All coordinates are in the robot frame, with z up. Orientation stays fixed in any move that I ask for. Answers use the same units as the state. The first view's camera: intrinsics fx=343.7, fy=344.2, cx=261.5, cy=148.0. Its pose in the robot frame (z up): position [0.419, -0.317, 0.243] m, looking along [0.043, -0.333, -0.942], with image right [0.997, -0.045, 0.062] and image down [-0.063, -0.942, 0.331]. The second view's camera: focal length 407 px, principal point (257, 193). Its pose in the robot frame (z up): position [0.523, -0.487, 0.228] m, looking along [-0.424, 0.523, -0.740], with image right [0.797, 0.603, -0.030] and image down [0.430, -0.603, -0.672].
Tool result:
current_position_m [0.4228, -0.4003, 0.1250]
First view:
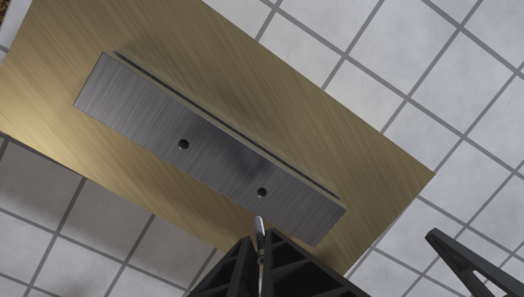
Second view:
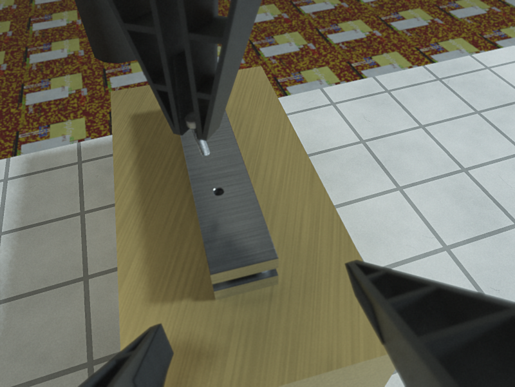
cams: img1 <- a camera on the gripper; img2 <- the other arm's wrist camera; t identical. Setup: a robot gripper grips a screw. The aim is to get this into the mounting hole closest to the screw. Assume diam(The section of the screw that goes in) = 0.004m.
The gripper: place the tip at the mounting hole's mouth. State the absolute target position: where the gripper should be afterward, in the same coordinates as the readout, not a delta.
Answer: [0.4263, -0.3991, 0.1014]
